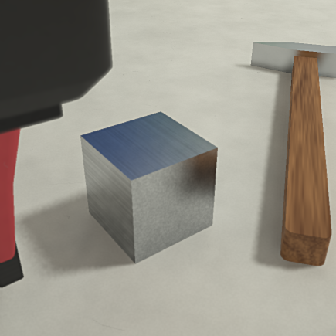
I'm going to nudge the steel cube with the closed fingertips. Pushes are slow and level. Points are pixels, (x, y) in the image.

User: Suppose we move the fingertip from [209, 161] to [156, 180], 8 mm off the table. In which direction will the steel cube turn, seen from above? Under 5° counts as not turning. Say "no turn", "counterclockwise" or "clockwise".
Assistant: counterclockwise
